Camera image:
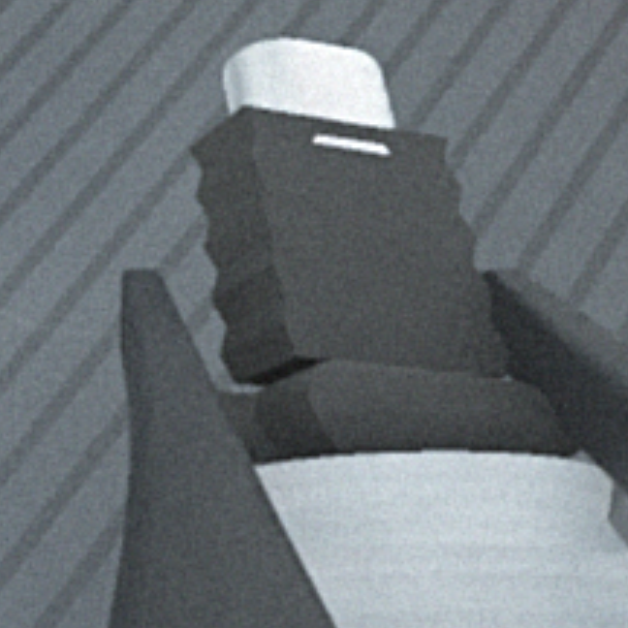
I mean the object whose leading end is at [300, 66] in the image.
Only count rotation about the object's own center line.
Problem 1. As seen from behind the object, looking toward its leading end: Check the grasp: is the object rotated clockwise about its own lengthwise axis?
Yes

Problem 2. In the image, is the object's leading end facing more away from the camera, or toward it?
Away

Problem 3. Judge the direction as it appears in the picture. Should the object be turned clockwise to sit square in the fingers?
No

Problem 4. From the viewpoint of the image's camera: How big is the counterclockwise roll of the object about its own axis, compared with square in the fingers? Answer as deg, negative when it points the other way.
-18

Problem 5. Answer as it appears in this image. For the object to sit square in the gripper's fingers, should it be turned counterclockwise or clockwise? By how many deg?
Counterclockwise, 18 degrees
